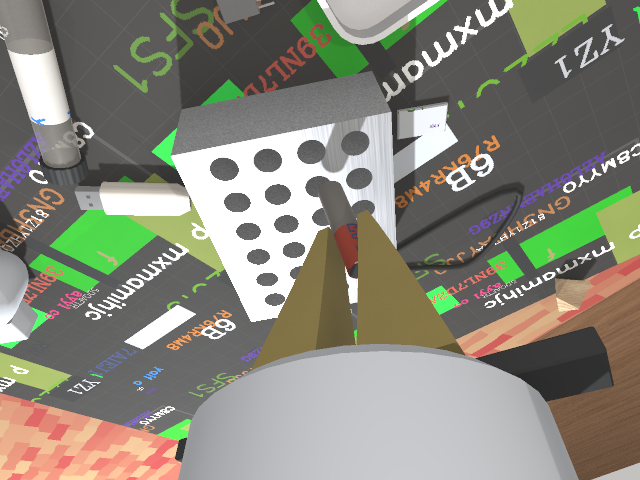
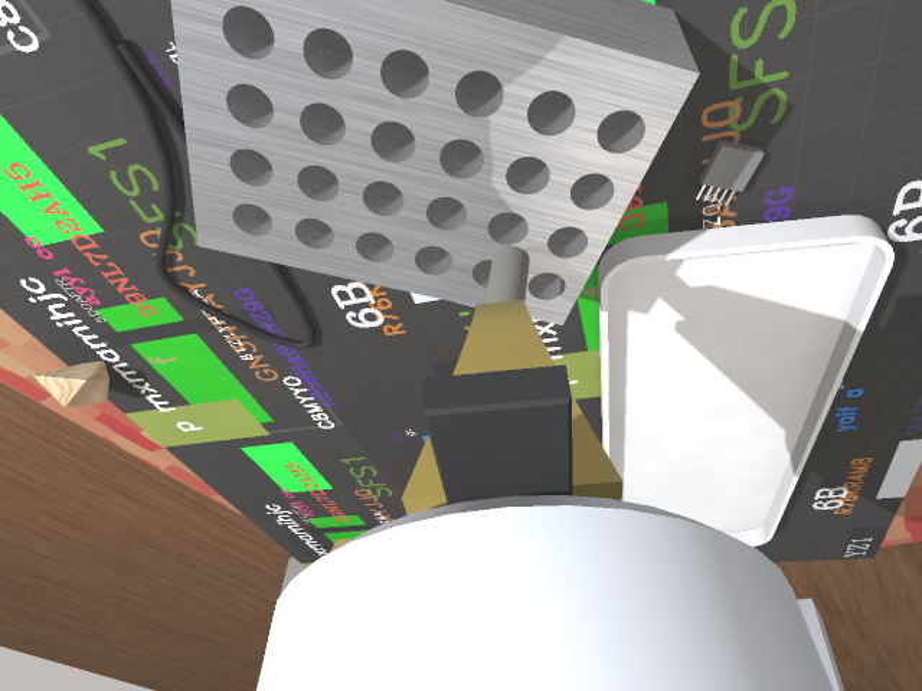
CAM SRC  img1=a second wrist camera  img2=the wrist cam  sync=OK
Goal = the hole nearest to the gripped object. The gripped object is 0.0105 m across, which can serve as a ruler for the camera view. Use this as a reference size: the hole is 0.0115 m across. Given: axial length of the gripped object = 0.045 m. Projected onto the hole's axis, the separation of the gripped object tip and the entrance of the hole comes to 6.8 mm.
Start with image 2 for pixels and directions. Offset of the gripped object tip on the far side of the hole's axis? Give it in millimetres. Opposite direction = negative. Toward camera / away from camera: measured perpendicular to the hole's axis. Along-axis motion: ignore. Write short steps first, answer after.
Image 2: tip at [511, 257], hole at [507, 228]
Image 1: tip at [329, 190], hole at [318, 186]
Let g be the gap along the axis, d the offset away from image 2's camera, and s the offset to the right in image 2
s ≈ 1.1 mm
In image 2 it looks 8.1 mm out along the axis: 0.61 g + 0.79 d = 8.1
In image 1 it looks 2.2 mm out along the axis: 0.62 g - 0.23 d - 0.75 s = 2.2
Solving: g = 6.7 mm, d = 5.0 mm
Answer: 5.0
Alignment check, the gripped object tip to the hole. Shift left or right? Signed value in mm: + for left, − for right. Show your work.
Tip at [511, 257], hole at [507, 228]
Gap along the axis ≈ 6.8 mm
Pushed straight in, it lands at [511, 242]
Its miss has a component of 3.9 px right
Scale that way ≈ 3.49 px/mm
Offset = 3.9 / 3.49 = 1.1 mm
Answer: 1.1
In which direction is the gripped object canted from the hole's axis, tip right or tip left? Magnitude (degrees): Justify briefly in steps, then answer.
Tip at [511, 257]
10 mm back along its center line: [507, 284]
If it were straight, that would be at [510, 281]
The difference has a component of 3.1 px left
At about 3.68 px/mm, that's 3.1 / 3.68 = 0.8 mm
Its back end leans asin(0.8 / 10) = 5° that way, so its tip points right
Answer: right, 5°
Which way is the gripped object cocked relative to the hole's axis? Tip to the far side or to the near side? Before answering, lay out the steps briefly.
If it were straight, the gripped object would be seen about 40° from end-on
It's seen about 47° from end-on
Its back end leans 47 - 40 = 7° to the far side, so its tip points to the near side
Answer: near side
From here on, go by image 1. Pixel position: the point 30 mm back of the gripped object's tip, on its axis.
[350, 241]
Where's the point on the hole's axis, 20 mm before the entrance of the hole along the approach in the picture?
[323, 217]
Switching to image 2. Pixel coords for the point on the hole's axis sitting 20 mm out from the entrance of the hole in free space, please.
[506, 276]
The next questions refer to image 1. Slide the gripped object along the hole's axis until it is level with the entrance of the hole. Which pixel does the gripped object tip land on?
[327, 180]
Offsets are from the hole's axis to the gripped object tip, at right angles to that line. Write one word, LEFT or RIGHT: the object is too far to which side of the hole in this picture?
RIGHT
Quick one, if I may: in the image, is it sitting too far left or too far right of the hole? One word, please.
right
